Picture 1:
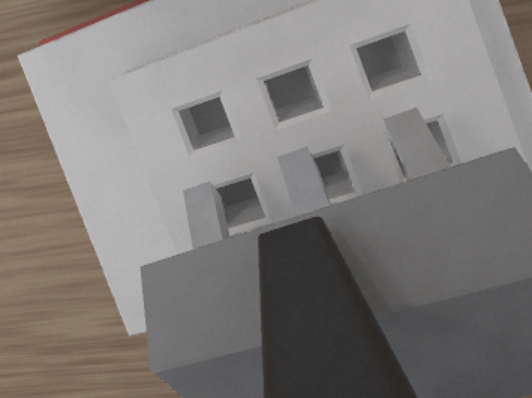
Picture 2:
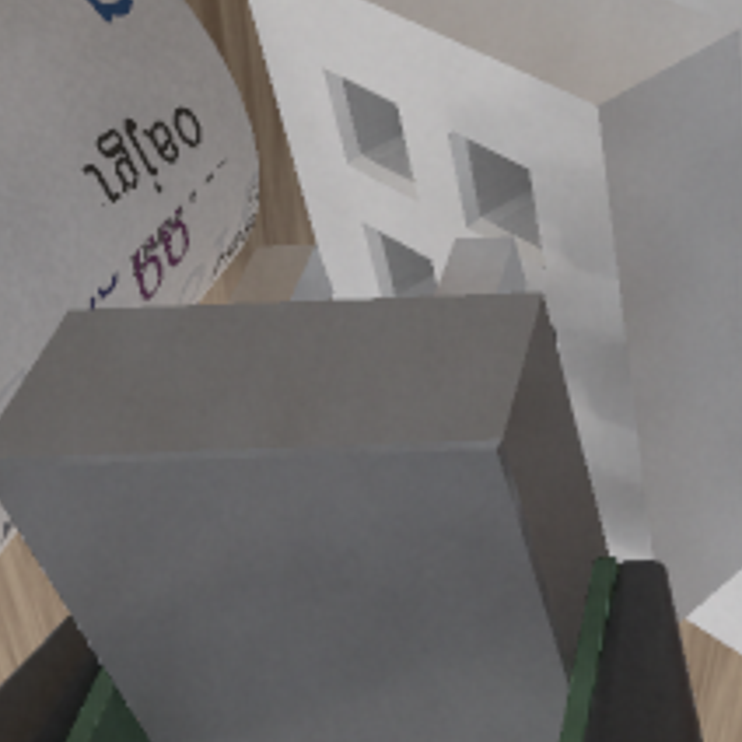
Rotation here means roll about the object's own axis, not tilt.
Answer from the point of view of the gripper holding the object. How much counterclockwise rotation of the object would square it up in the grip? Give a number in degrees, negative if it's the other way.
0.0
